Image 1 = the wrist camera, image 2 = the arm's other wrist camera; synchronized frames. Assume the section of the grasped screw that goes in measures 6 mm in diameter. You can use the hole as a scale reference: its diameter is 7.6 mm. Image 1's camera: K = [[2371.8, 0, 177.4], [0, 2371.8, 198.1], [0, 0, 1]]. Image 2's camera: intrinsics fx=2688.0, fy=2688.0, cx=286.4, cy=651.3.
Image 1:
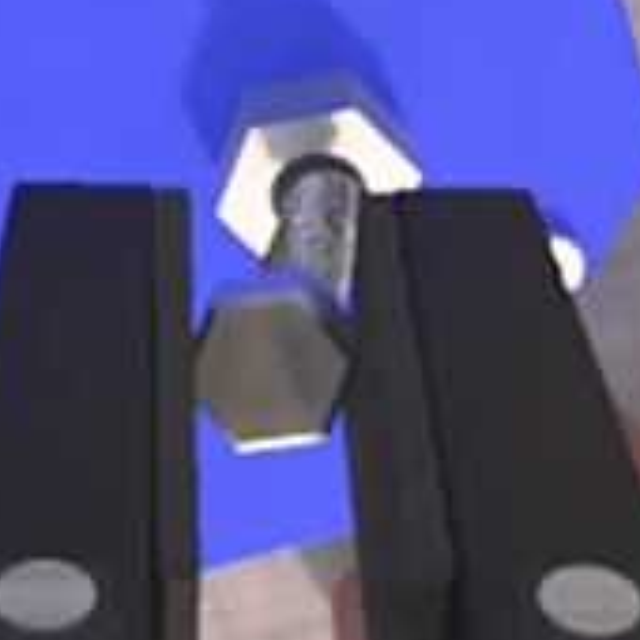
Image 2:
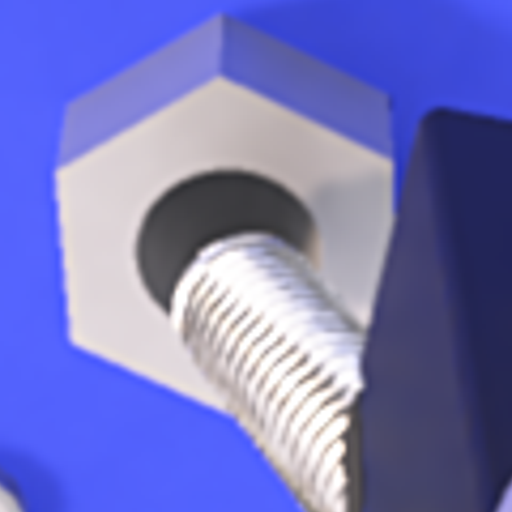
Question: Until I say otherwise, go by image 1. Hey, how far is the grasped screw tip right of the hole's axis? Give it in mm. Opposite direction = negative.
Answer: 0.5

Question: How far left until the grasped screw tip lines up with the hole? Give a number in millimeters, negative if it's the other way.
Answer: 0.5

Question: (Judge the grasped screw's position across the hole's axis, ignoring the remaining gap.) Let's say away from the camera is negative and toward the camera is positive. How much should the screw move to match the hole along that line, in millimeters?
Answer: -0.6 mm

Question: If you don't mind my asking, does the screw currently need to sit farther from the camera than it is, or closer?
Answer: farther

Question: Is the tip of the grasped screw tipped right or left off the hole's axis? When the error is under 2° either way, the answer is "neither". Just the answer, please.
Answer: Right

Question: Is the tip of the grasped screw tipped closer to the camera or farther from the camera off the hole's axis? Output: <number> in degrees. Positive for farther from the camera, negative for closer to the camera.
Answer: 18

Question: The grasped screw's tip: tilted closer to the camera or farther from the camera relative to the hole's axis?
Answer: Farther
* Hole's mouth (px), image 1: (318, 195)
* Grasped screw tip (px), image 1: (326, 209)
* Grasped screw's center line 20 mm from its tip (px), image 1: (299, 285)
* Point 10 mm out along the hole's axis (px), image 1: (327, 268)
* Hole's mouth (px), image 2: (228, 254)
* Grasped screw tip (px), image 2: (243, 302)
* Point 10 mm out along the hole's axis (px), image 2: (224, 380)
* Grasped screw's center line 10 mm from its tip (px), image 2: (325, 403)
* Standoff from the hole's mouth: 3.1 mm
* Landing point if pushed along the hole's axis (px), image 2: (244, 265)
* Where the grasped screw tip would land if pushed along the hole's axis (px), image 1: (324, 187)

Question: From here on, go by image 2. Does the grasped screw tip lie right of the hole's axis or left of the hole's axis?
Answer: Right
